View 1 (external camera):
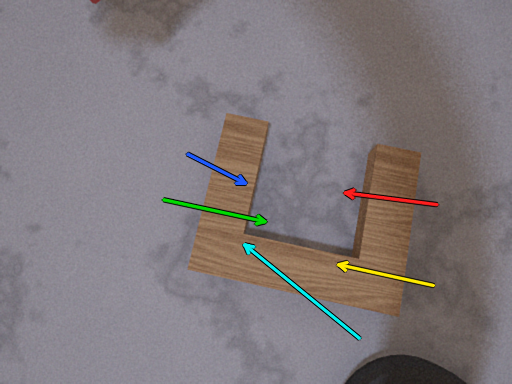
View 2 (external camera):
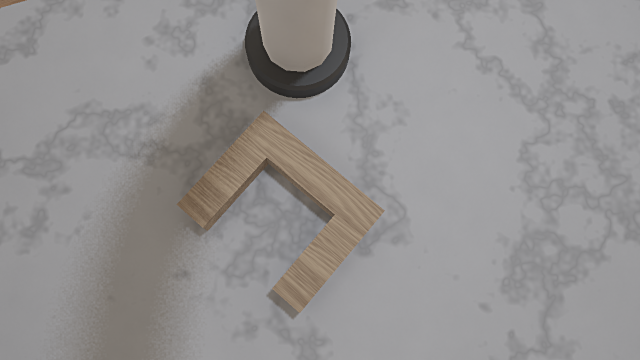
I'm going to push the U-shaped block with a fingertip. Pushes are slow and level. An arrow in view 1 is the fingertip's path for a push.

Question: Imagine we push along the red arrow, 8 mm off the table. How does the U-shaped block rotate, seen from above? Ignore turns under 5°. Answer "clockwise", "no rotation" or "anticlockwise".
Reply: anticlockwise

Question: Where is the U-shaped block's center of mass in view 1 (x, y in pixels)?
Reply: [303, 226]
